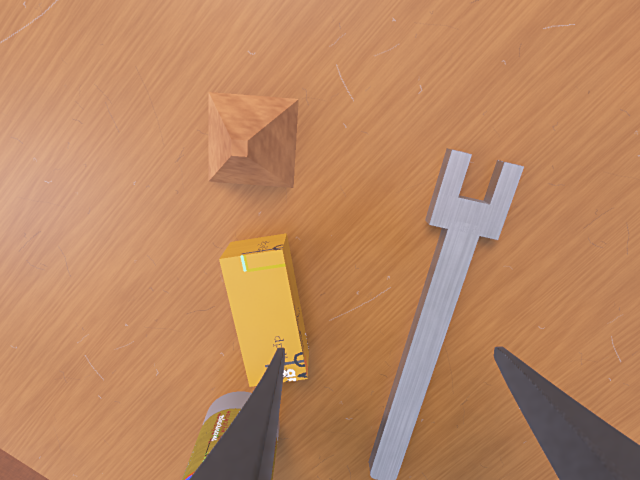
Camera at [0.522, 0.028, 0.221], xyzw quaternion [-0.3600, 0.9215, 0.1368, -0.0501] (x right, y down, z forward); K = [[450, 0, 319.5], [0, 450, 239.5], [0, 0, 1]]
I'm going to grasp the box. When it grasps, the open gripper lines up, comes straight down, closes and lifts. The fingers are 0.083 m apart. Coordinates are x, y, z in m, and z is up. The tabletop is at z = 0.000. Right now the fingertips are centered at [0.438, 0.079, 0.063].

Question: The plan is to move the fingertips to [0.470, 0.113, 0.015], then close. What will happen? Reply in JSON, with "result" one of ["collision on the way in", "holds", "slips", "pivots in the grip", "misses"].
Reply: {"result": "holds"}

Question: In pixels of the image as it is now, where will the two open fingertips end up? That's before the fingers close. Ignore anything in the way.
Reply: [201, 308] and [367, 307]

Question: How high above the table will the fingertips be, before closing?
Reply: 0.015 m
